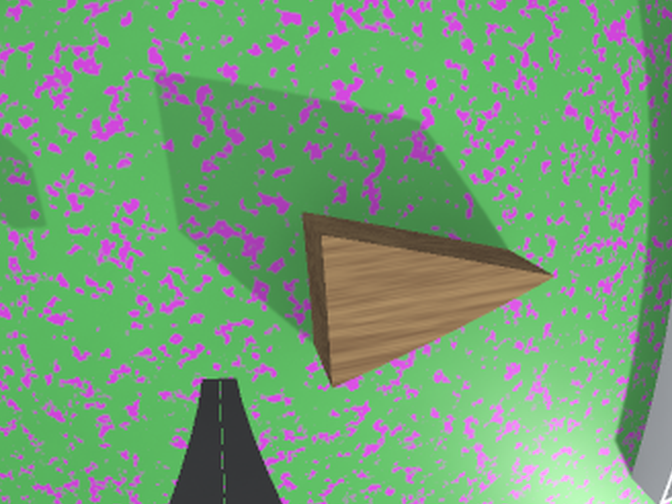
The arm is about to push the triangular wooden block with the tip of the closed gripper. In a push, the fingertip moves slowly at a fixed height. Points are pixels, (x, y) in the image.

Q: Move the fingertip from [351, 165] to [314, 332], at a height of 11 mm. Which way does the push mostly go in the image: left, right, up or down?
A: down

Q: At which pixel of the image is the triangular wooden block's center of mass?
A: [395, 285]

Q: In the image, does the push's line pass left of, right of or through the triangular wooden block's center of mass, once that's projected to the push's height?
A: Left of it

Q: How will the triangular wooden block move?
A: It slides, and turns counterclockwise by about 65° (seen from above).
